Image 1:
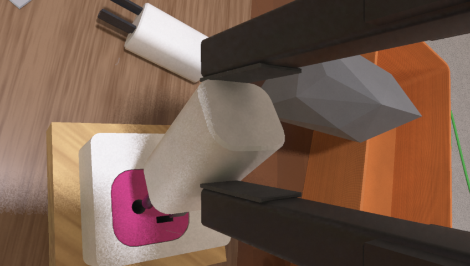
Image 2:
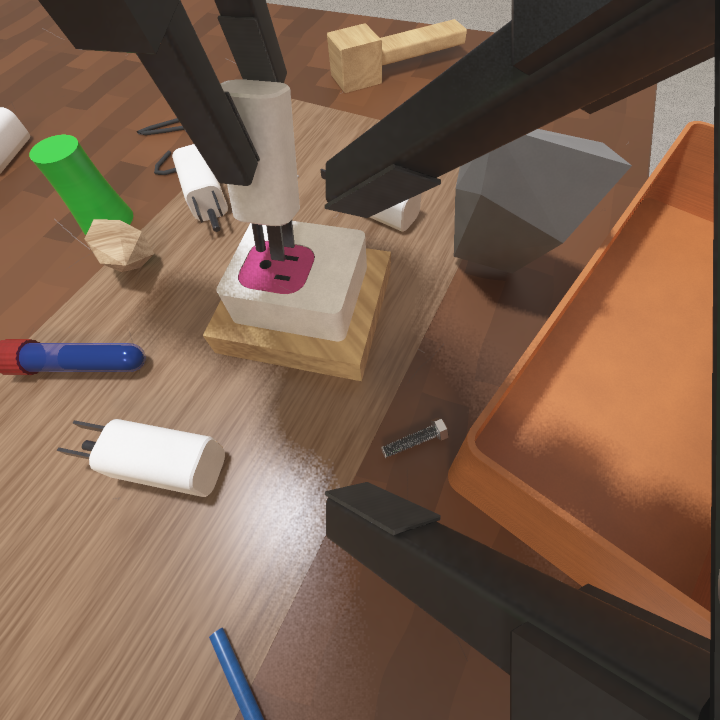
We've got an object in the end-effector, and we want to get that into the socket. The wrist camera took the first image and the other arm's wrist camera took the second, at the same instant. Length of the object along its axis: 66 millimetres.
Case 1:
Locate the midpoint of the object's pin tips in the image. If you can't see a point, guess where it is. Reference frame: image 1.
[161, 202]
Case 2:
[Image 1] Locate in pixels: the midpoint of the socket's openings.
[152, 205]
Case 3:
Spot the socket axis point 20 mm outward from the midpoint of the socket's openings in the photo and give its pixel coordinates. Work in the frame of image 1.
[171, 201]
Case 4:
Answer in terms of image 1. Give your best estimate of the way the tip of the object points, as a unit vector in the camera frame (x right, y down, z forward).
[-0.50, 0.51, 0.70]
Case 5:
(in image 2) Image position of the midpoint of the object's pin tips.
[272, 251]
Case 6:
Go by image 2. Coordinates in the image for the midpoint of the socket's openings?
[276, 266]
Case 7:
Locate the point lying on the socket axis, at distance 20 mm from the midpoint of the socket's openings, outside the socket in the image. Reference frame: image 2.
[266, 235]
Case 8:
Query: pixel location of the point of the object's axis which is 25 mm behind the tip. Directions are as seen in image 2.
[265, 199]
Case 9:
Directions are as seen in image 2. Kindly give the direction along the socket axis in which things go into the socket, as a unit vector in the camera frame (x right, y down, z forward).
[0.04, 0.50, 0.87]
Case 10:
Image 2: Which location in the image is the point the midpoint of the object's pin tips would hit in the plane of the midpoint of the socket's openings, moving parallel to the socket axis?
[277, 265]
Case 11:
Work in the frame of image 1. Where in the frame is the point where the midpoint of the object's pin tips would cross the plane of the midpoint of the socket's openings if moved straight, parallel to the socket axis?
[152, 204]
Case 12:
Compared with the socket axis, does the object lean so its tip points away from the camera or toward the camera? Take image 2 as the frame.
Toward
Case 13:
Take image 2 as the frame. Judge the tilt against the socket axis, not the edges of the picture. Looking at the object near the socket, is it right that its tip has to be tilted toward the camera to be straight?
No
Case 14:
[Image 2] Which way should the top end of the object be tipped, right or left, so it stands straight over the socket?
It should be tipped left.
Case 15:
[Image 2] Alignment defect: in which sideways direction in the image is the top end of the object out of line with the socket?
Right
